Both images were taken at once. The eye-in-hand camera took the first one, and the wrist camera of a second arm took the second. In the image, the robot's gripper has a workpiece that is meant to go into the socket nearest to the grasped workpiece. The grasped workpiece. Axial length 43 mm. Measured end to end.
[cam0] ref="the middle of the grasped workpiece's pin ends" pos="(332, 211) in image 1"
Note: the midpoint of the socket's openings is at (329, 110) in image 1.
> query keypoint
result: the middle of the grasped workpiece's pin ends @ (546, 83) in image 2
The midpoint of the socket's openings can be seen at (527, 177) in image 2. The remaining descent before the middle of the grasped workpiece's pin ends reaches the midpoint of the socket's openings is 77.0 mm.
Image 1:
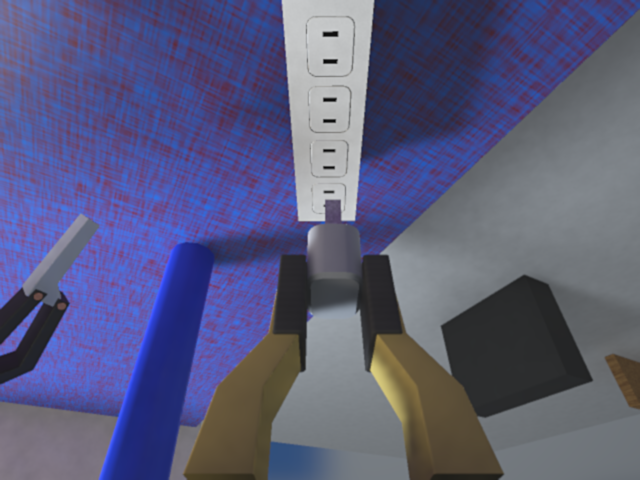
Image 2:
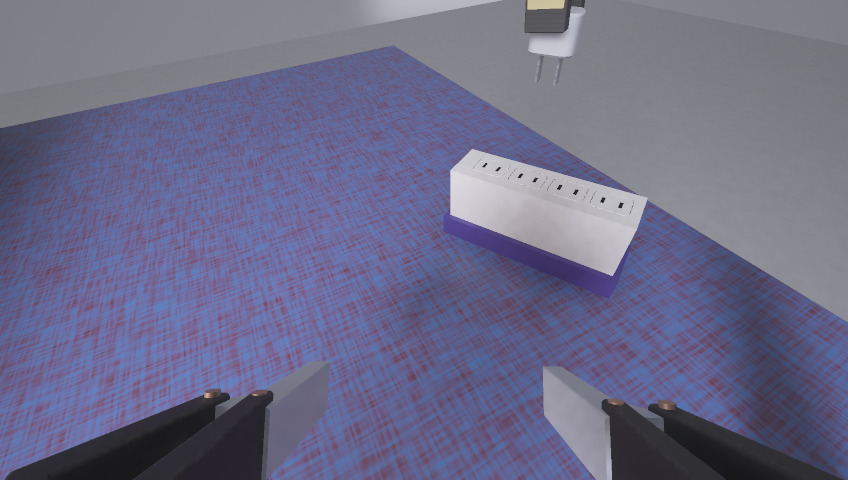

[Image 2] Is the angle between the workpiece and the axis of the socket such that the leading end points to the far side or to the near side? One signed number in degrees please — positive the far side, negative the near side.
0

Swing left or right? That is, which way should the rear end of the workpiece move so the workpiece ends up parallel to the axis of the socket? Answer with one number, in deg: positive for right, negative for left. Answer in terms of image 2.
0

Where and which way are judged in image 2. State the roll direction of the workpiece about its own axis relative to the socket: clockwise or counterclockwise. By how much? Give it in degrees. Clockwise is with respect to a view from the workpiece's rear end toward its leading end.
1° clockwise
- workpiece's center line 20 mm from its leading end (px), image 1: (333, 248)
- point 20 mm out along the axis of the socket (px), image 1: (330, 131)
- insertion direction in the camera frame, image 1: [0.00, -0.76, 0.65]
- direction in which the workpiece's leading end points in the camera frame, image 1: [0.01, -0.76, 0.65]
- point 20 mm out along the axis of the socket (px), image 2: (531, 156)
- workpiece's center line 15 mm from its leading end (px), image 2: (550, 59)
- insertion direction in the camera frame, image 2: [0.05, 0.71, 0.70]
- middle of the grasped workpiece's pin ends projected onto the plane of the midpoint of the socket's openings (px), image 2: (528, 178)
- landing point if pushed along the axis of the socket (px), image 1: (329, 111)

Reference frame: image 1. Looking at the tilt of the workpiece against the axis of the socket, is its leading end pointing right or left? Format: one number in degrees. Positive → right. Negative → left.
1

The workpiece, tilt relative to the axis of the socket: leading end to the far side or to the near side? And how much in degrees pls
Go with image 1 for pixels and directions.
0°

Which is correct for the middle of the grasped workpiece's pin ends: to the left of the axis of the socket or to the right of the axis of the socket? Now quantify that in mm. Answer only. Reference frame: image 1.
0 mm
